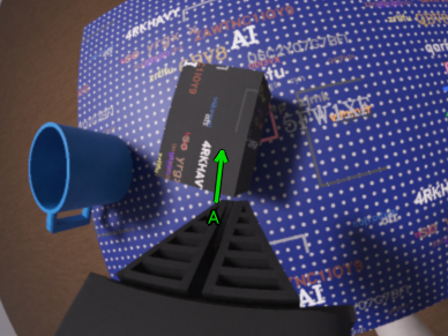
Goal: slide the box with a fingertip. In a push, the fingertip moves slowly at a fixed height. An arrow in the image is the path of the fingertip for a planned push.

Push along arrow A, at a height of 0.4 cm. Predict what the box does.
It slides along with almost no turn.
